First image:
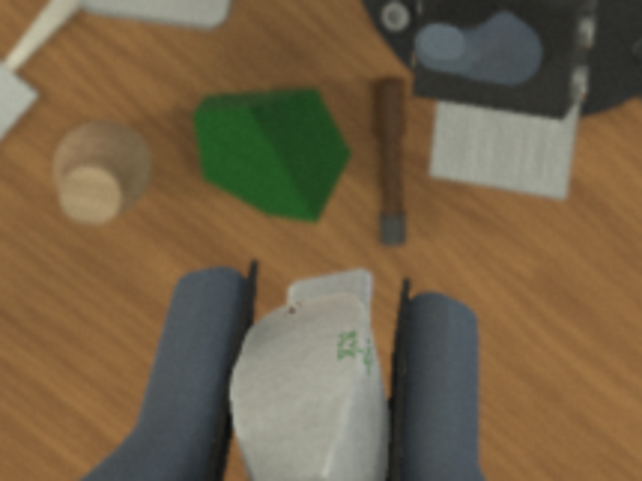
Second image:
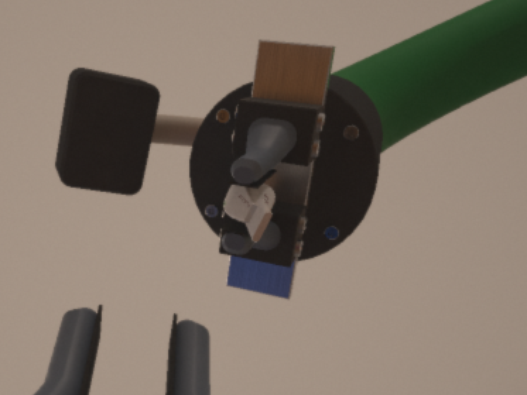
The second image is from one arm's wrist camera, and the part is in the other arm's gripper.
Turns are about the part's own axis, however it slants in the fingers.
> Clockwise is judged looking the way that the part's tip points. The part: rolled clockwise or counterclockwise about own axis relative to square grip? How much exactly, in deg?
Counterclockwise, 19°

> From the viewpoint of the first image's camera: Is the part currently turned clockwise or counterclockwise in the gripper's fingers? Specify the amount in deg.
Counterclockwise, 19°

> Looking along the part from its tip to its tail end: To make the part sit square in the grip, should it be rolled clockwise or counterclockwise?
Counterclockwise

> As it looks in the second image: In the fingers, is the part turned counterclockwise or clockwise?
Clockwise

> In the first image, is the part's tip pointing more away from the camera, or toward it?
Away
